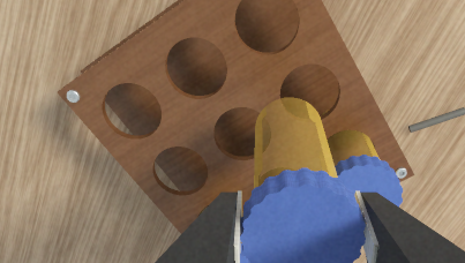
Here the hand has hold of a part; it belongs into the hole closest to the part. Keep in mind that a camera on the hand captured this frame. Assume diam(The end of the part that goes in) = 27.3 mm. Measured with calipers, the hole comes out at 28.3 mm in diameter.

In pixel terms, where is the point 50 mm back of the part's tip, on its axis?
[296, 188]

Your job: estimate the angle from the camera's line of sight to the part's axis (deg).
23°

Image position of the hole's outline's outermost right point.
[339, 87]

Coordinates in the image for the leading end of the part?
[288, 128]

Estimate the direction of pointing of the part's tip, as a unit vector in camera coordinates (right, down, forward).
[0.00, -0.52, 0.86]

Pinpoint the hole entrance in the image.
[310, 94]

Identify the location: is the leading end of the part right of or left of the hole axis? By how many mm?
Left, 12.2 mm

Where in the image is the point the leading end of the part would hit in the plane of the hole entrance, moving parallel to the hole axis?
[284, 99]

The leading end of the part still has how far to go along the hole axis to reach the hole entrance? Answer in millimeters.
36.5 mm
